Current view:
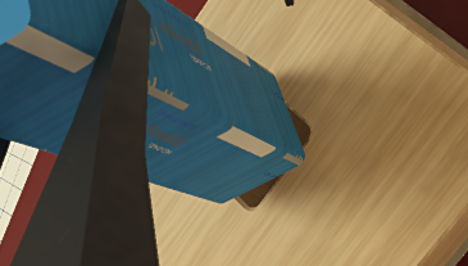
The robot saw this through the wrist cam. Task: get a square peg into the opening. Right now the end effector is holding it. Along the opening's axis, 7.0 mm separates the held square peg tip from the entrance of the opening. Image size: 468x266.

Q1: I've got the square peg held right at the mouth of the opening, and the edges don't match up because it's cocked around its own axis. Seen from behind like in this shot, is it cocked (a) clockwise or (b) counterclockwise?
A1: a

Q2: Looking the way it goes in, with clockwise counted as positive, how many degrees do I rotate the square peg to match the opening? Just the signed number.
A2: -24

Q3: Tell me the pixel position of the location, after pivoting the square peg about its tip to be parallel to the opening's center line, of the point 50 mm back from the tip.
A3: (148, 133)

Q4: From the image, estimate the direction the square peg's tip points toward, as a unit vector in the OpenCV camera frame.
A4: [0.45, 0.31, 0.84]

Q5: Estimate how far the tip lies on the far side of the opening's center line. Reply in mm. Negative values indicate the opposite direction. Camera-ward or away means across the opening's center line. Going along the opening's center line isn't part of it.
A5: -3.2

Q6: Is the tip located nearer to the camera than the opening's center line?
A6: Yes

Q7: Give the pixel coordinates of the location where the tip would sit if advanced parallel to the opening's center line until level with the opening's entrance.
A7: (255, 137)

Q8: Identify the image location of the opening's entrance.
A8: (246, 138)

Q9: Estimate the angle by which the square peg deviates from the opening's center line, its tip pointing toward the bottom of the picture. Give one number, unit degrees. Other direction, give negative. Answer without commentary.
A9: 12

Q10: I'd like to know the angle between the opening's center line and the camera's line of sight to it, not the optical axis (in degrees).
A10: 28°

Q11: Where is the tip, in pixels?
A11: (244, 136)

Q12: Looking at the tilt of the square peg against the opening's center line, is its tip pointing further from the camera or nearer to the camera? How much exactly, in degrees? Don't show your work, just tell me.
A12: 0°

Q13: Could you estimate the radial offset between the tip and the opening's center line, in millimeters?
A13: 3.2 mm
